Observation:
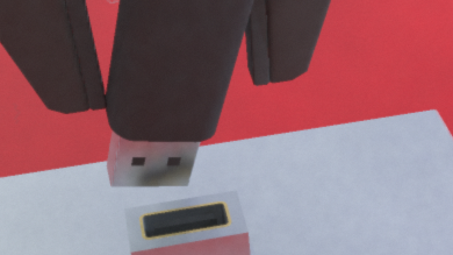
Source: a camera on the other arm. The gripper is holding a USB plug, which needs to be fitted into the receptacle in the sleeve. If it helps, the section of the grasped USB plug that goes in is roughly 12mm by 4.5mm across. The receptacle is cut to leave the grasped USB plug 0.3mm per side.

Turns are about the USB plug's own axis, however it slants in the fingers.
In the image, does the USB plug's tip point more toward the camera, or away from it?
Away
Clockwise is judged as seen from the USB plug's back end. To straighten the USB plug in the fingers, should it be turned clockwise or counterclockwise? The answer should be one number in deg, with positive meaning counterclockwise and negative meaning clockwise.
-2
